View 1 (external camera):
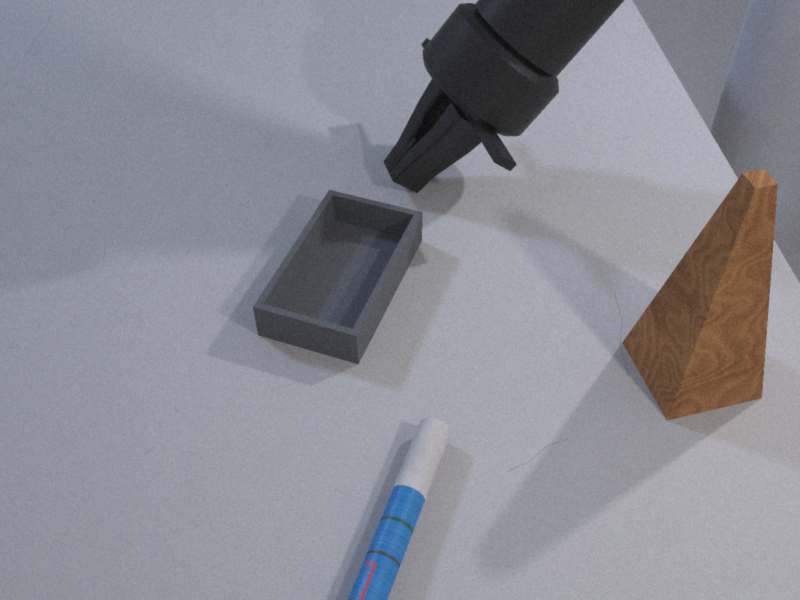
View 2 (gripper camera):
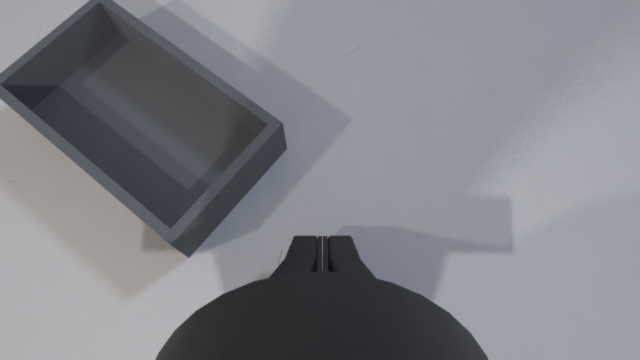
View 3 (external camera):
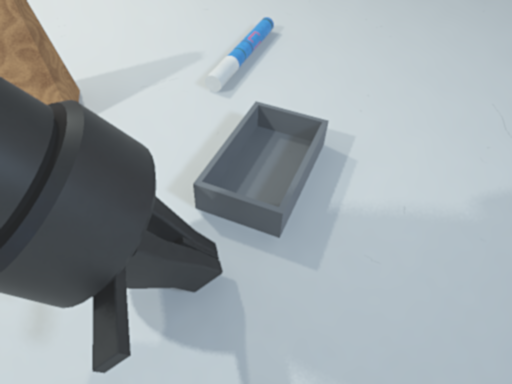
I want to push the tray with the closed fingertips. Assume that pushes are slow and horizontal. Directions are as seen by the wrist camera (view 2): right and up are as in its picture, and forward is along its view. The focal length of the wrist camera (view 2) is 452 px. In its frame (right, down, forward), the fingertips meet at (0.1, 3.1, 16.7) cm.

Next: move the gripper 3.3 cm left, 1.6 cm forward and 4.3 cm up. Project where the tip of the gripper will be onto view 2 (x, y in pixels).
(240, 149)

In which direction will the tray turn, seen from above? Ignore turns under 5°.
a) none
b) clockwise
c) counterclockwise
c

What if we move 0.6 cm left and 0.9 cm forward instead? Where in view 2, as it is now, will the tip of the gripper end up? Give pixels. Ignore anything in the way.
(307, 258)

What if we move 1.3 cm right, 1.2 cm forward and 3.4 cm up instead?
(356, 170)

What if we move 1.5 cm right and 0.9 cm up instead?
(362, 238)

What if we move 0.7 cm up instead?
(322, 243)
